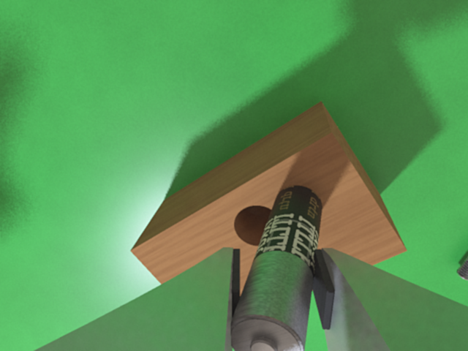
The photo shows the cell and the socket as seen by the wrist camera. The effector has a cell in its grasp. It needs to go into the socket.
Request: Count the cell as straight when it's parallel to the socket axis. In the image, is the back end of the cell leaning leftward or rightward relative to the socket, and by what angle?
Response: Leftward, 8°

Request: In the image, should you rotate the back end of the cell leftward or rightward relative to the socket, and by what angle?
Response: Rightward, 8°

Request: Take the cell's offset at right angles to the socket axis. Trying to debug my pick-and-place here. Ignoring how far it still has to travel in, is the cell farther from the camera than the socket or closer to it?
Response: Closer

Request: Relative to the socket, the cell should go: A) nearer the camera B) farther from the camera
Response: B

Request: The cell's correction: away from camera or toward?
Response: Away from the camera.

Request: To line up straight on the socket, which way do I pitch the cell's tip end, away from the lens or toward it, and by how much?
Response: Away from the lens, 2°

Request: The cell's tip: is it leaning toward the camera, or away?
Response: toward

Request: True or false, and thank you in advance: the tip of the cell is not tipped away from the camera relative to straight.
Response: True

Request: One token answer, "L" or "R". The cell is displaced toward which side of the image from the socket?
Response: R

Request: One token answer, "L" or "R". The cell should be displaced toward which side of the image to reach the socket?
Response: L

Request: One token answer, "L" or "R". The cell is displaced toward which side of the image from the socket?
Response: R
